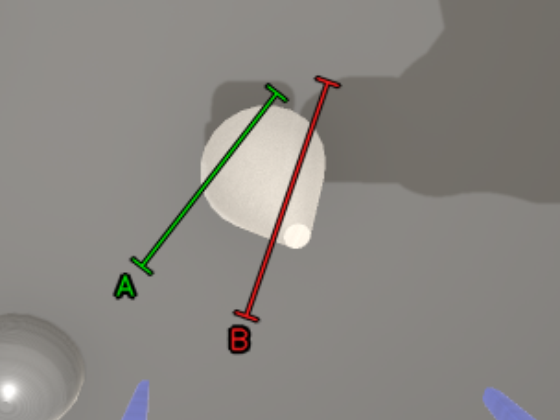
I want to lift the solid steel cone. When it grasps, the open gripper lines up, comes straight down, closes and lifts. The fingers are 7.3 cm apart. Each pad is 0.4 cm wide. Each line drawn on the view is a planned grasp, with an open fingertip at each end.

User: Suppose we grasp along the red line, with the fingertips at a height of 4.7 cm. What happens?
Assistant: It's held firmly, and lifts cleanly.
